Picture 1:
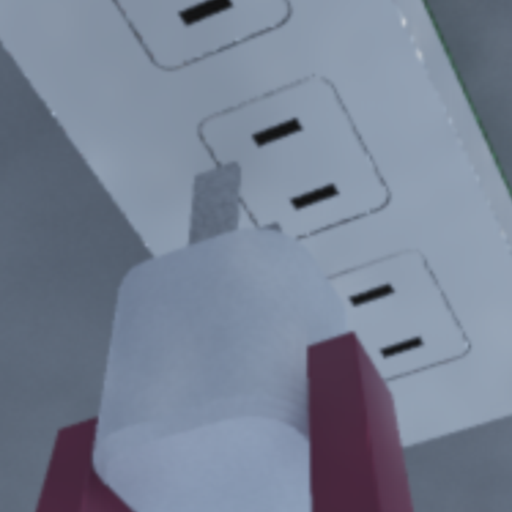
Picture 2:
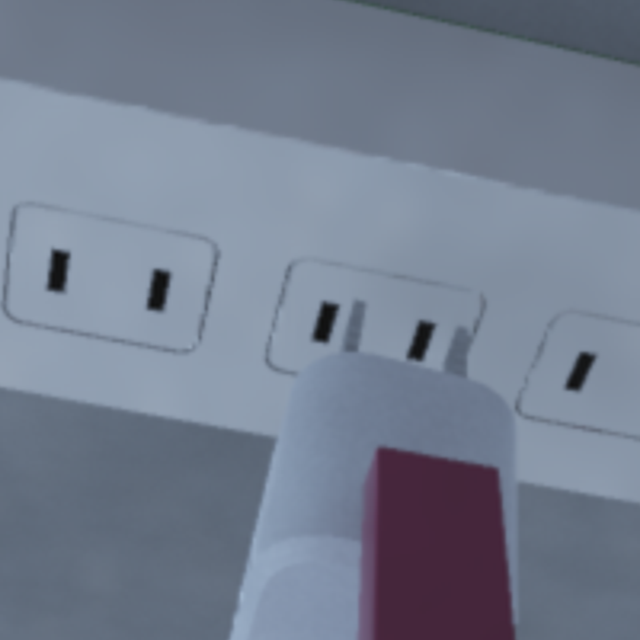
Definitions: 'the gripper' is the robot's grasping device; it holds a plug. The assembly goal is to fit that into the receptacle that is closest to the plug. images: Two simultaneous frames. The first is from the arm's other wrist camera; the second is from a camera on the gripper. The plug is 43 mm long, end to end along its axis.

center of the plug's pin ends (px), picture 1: (239, 200)
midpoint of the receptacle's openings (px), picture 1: (296, 165)
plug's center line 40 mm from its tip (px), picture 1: (228, 458)
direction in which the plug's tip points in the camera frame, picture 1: [-0.01, -0.61, 0.79]
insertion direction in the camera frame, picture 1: [0.00, -0.53, 0.85]
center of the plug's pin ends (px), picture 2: (405, 330)
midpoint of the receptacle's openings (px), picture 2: (373, 332)
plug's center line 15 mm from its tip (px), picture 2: (394, 422)
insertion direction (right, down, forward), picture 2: [0.02, -0.52, 0.85]
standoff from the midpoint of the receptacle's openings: 0.68 cm
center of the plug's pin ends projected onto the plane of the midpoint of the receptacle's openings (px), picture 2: (406, 292)
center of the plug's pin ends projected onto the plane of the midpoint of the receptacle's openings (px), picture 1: (240, 171)

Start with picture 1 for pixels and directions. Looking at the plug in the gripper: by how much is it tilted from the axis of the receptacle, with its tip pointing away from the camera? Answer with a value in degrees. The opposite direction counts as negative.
-5

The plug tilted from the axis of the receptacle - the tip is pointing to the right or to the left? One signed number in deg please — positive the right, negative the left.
-1

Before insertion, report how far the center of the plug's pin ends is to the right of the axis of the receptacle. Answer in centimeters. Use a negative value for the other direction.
-0.79

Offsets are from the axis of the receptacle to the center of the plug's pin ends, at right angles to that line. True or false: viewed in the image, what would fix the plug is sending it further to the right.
True
